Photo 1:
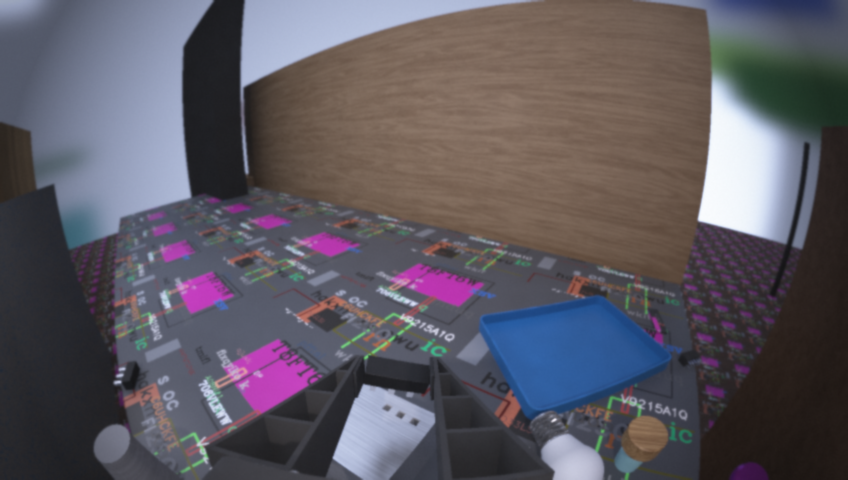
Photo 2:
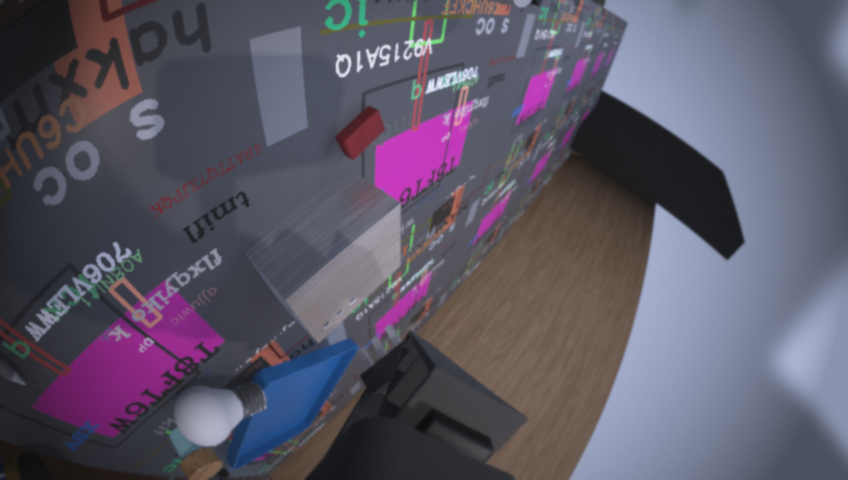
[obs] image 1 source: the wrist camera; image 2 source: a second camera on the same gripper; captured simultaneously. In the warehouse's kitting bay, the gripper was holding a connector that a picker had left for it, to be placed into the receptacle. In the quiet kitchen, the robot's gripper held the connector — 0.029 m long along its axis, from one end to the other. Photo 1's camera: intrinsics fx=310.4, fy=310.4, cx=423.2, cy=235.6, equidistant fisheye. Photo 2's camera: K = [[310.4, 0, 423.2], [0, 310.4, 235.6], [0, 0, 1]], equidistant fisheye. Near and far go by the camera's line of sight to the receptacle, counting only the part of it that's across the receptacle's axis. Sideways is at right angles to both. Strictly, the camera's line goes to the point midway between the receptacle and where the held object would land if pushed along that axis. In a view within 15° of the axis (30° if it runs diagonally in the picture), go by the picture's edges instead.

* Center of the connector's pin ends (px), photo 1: (391, 391)
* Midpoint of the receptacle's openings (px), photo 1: (400, 414)
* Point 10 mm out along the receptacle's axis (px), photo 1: (399, 406)
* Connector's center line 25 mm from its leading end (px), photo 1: (397, 372)
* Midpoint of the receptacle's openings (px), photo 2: (340, 312)
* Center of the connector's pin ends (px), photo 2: (374, 338)
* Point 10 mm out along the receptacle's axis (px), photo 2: (350, 322)
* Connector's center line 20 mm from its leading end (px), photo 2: (390, 365)
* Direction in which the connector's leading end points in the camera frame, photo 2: [-0.54, -0.66, 0.53]
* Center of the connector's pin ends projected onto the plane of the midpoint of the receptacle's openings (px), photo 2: (340, 307)
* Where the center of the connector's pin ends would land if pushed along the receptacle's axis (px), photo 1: (393, 419)

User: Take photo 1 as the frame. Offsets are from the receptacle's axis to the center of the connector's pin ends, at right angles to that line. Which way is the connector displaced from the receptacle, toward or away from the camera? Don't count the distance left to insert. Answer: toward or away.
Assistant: toward

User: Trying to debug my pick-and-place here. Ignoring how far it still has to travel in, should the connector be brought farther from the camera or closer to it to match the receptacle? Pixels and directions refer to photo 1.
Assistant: Farther

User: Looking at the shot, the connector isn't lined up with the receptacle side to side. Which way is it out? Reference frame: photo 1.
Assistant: Left

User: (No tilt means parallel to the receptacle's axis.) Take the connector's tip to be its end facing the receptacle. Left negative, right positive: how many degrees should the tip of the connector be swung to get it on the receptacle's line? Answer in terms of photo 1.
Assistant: 11°

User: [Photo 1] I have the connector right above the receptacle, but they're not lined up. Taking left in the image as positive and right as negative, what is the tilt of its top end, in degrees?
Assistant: -11°

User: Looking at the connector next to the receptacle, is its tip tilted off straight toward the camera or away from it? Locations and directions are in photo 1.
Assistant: Its tip is tilted off away from the camera.

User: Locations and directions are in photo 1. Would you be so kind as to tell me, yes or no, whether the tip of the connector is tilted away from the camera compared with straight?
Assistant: Yes

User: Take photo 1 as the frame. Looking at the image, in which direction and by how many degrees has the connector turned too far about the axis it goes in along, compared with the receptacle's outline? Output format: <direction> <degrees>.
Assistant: counterclockwise 32

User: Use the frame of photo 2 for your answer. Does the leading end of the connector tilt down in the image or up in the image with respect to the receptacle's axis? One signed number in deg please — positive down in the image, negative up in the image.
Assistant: -17

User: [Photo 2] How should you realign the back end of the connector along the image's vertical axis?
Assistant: Tilt it up
